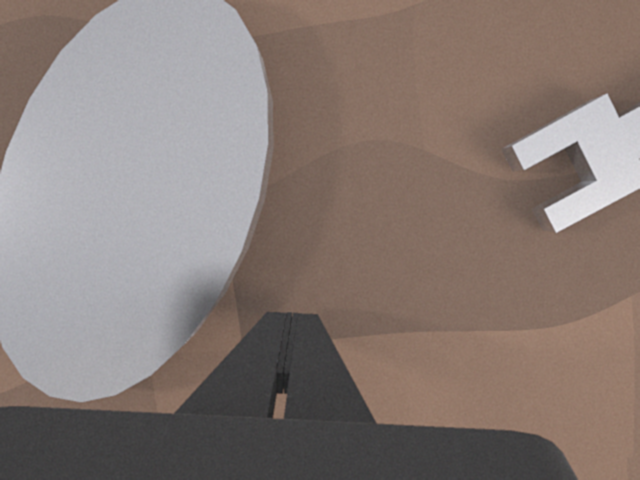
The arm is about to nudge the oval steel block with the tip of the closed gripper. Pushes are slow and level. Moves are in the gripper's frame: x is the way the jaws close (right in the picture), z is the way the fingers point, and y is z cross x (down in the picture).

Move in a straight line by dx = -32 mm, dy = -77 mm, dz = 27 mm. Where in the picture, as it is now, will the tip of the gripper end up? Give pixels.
[202, 74]

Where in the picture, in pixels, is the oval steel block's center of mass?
[134, 202]

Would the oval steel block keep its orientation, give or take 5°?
No
